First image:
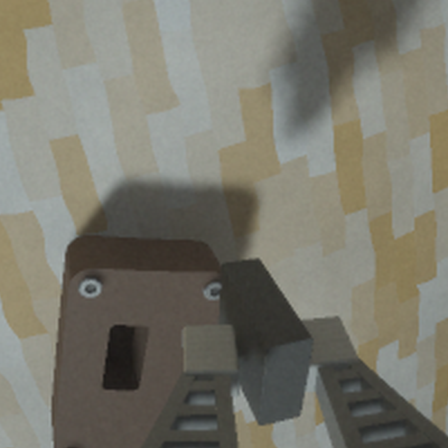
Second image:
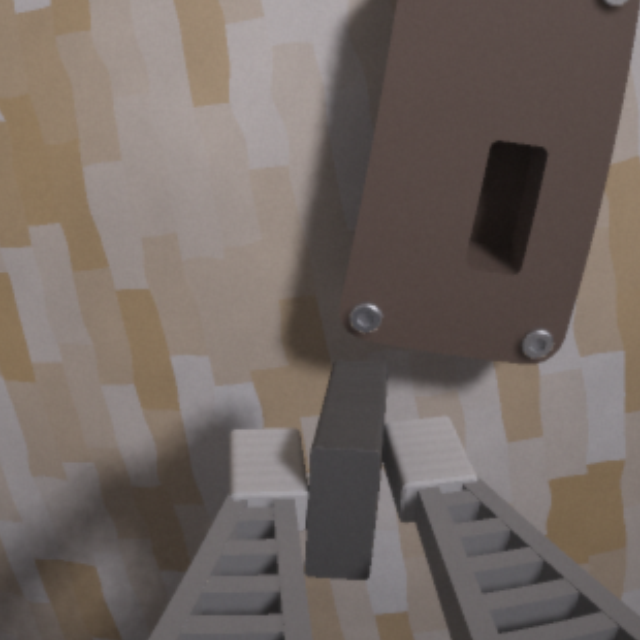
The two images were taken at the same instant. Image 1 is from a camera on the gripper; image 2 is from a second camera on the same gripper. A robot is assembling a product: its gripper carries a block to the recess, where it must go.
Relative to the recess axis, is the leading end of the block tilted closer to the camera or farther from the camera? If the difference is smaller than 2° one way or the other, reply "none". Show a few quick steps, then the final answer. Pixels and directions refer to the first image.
Leading end at (238, 300)
30 mm back along its center line: (284, 383)
If it were straight, that would be at (285, 377)
The difference has a component of 5.0 px farther from the camera
At about 3.22 px/mm, that's 5.0 / 3.22 = 1.6 mm
Its rear end leans asin(1.6 / 30) = 3° that way, so its leading end points closer to the camera
=> closer

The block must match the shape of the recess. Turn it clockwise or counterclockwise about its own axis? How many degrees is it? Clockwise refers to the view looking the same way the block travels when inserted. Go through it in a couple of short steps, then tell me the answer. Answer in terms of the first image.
Across its leading end, its midline runs from (219, 303) to (257, 297)
Matched to the recess, that would run from (219, 300) to (257, 299)
So it's rolled about 10° counterclockwise
=> clockwise, 10°

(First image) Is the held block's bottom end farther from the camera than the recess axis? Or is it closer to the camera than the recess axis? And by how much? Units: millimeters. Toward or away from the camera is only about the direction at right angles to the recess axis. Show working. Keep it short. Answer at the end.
The first image: leading end at (238, 300), recess at (125, 359)
The second image: leading end at (357, 421), recess at (506, 209)
Let g be the gap along the axis, d the offset away from the first image's camera, and s the offset to the right in the first image
s ≈ 33.0 mm
In the first image it looks -7.8 mm out along the axis: 0.65 g + 0.75 d - 0.11 s = -7.8
In the second image it looks 26.9 mm out along the axis: 0.31 g - 0.94 d - 0.12 s = 26.9
Solving: g = 22.8 mm, d = -25.3 mm
=> closer, 25.3 mm

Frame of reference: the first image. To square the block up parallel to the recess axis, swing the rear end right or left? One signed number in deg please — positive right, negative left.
1
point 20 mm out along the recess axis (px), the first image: (136, 404)
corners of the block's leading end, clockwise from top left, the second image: (332, 359), (388, 361), (380, 477), (327, 475)
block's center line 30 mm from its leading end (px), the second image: (341, 515)
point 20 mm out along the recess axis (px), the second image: (519, 244)
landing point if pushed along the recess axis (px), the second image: (366, 363)
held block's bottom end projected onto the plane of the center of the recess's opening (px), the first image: (212, 256)

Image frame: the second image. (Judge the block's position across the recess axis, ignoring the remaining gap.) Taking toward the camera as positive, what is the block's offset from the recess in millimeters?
-30.4 mm

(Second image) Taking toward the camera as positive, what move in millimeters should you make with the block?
30.4 mm
